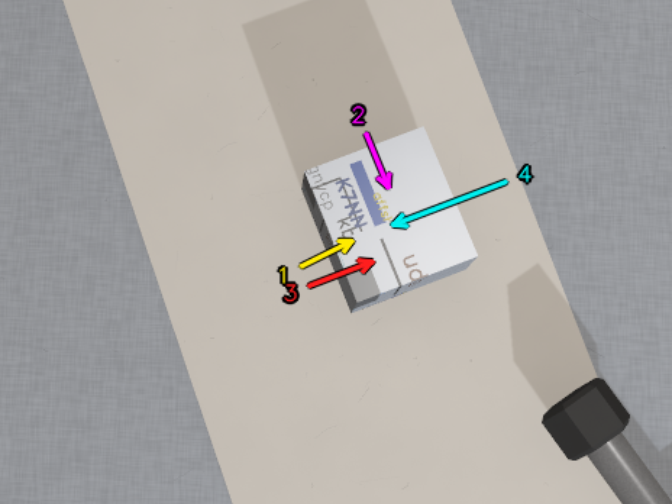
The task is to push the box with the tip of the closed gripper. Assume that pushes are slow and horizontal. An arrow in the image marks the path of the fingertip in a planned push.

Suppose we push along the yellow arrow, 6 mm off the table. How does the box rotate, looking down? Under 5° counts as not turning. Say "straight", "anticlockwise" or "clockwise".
straight
